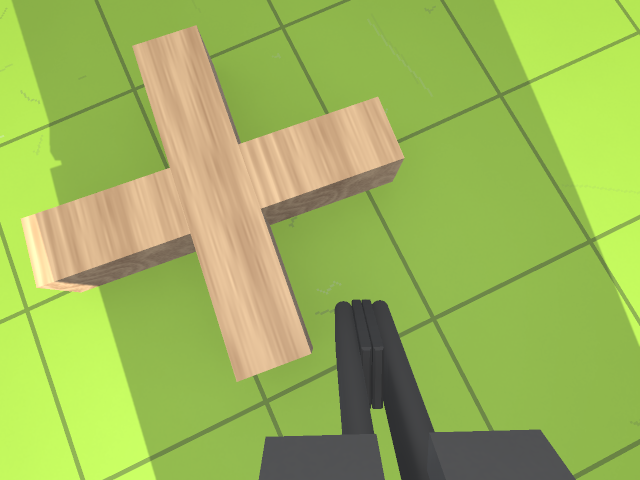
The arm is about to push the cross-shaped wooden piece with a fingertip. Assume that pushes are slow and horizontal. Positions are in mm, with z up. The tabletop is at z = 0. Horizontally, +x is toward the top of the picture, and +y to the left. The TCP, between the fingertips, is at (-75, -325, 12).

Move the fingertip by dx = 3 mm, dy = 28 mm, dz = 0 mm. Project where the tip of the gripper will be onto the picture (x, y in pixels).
(255, 314)

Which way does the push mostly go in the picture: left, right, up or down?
left

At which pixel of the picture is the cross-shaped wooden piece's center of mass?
(223, 198)

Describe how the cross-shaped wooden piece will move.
It slides, and turns clockwise by about 20° (seen from above).

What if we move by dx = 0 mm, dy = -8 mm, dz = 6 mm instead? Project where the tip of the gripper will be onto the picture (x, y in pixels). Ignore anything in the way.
(396, 325)
